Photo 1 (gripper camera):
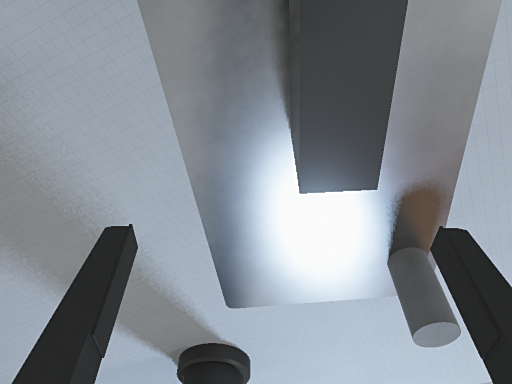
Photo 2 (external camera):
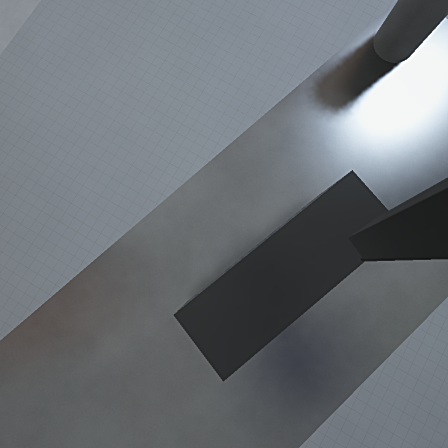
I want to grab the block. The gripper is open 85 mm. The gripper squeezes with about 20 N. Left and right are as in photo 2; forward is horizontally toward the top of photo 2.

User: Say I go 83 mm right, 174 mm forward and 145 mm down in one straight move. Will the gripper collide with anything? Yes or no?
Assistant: No
